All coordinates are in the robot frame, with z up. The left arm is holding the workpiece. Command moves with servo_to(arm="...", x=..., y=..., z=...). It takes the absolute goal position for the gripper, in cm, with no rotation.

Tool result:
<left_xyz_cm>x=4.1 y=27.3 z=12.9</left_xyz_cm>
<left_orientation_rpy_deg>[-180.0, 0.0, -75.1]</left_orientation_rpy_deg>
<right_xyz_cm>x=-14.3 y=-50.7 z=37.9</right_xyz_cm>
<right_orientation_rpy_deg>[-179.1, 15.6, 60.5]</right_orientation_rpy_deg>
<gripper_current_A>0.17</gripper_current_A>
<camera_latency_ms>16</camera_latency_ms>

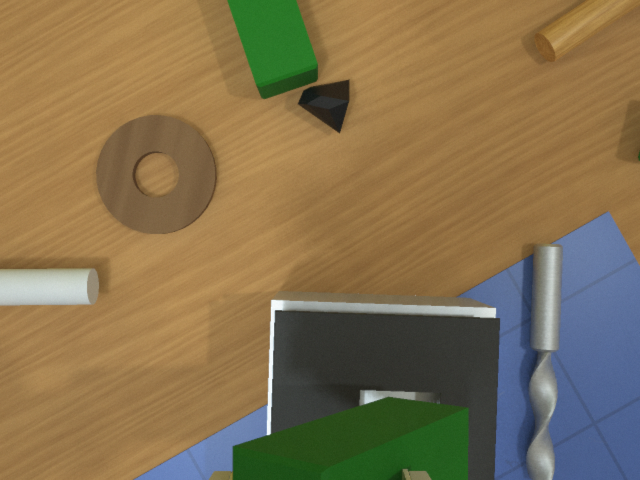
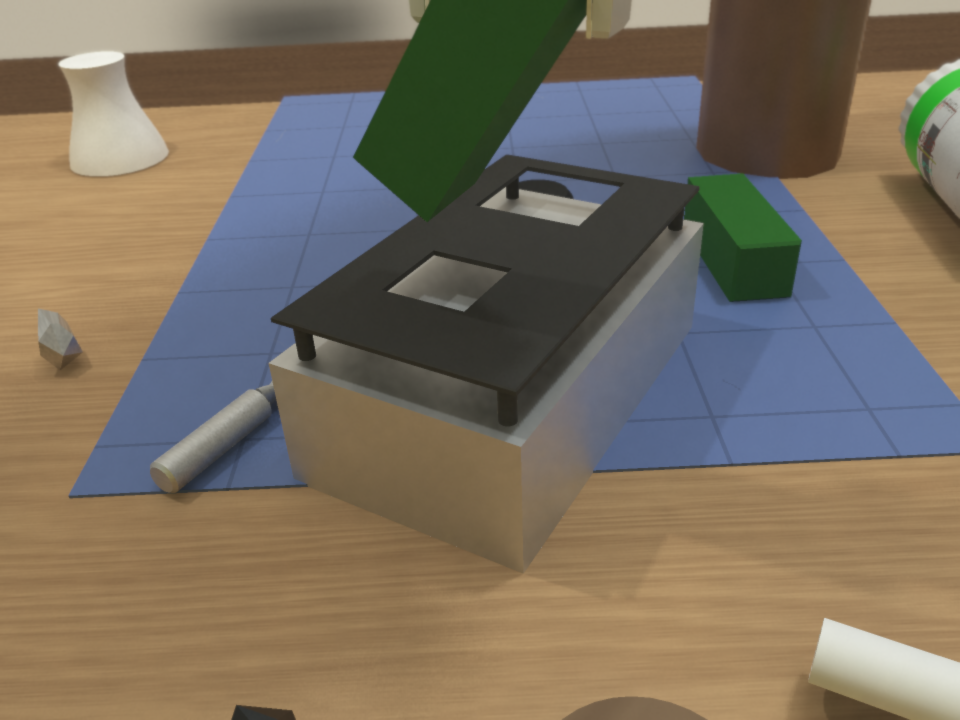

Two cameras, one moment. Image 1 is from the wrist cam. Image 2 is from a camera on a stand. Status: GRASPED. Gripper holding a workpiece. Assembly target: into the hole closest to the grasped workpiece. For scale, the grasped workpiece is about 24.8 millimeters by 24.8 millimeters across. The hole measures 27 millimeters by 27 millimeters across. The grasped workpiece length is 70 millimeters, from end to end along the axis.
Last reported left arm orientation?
[-180.0, 0.0, -75.1]
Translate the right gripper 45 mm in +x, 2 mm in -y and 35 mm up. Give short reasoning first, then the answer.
Now at x=-14.3 y=-50.7 z=37.9
Move by x=4.5 y=-0.2 z=3.5
x: -14.3 + 4.5 = -9.8
y: -50.7 - 0.2 = -50.9
z: 37.9 + 3.5 = 41.4
Answer: servo_to(arm="right", x=-9.8, y=-50.9, z=41.4)
